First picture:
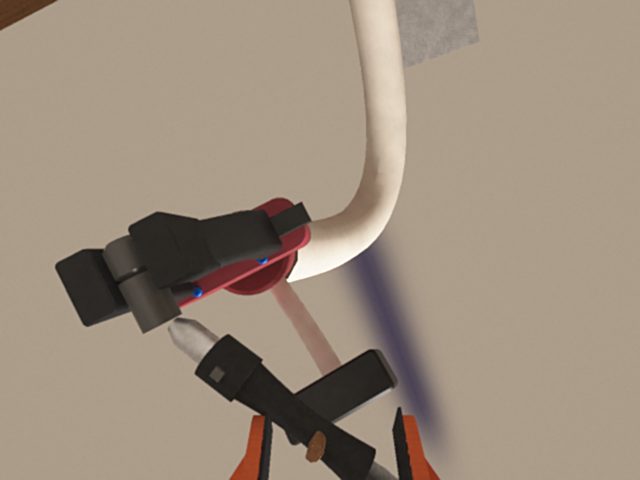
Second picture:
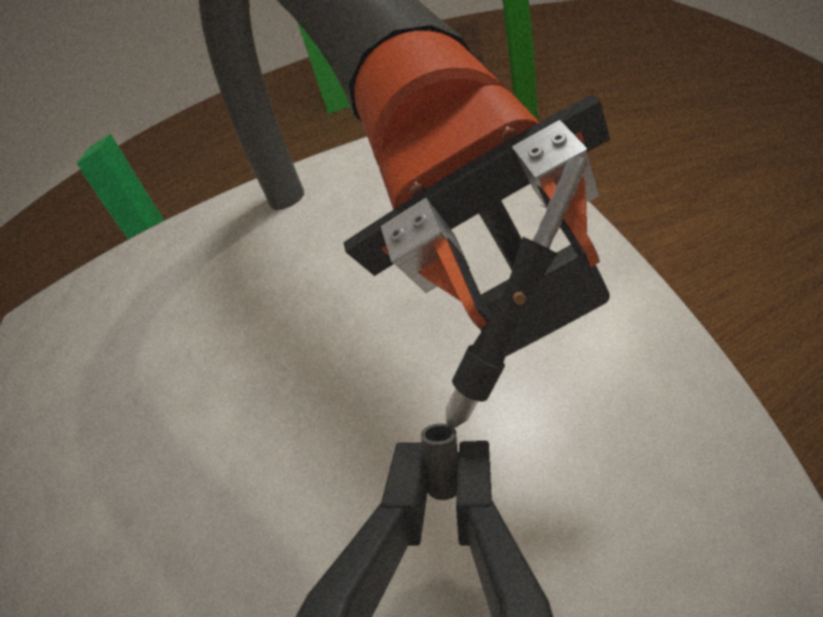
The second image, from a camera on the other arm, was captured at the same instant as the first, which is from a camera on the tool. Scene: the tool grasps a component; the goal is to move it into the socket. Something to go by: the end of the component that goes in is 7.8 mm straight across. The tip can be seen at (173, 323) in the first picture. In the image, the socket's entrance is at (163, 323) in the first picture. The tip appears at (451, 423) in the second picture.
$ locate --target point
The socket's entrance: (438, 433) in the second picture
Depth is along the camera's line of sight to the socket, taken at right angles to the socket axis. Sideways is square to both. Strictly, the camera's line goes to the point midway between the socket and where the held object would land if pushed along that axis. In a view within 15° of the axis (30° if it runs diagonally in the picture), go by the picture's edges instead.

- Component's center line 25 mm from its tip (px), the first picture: (253, 384)
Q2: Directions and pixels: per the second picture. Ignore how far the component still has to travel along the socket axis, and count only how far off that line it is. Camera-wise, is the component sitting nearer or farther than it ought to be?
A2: farther
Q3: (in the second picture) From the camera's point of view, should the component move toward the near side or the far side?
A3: Toward the near side.
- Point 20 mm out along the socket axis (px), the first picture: (198, 392)
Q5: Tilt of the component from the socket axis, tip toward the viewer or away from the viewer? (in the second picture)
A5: Toward
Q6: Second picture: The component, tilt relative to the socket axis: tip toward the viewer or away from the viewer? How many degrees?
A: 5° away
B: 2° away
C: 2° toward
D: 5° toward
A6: D
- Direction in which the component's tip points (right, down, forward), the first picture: [-0.82, -0.57, 0.12]
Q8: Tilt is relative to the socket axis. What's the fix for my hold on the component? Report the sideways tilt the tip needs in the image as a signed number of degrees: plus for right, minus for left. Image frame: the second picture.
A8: 29°
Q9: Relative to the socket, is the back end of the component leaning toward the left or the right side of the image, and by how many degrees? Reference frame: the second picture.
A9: Toward the right side, 29 degrees
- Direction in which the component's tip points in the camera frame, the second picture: [-0.39, 0.88, 0.26]
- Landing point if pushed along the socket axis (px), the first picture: (171, 319)
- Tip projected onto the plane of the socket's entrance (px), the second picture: (451, 426)
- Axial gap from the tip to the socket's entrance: 1.1 mm
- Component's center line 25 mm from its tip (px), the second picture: (489, 350)
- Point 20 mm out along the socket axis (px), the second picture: (432, 373)
